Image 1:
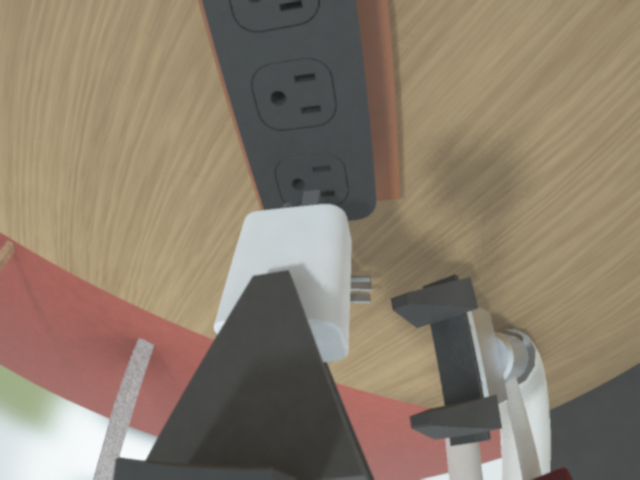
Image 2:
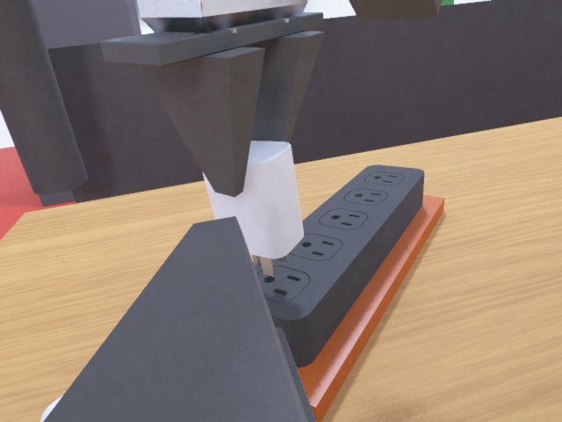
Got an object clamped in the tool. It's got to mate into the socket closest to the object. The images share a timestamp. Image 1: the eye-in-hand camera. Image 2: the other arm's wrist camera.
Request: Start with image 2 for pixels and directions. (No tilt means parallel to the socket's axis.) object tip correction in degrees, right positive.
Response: -3
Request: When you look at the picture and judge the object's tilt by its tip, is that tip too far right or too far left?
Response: The tip is too far right.
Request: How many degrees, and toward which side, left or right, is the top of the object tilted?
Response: 3 degrees, left
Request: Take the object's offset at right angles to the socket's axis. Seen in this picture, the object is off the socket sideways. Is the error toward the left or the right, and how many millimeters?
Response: Toward the left, 4 mm
